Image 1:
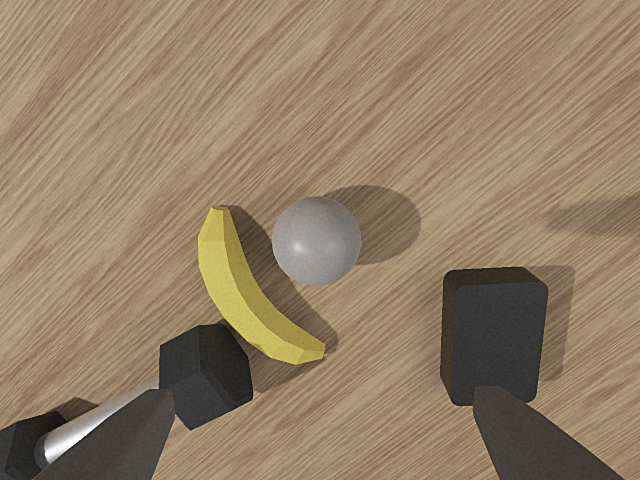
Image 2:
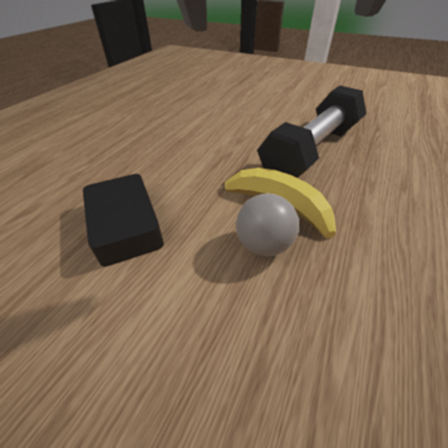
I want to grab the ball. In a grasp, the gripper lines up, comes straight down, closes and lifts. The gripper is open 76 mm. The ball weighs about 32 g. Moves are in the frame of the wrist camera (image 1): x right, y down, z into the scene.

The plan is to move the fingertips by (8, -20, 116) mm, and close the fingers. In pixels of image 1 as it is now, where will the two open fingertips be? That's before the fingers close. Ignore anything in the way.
(264, 279) and (408, 278)

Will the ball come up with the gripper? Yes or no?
No
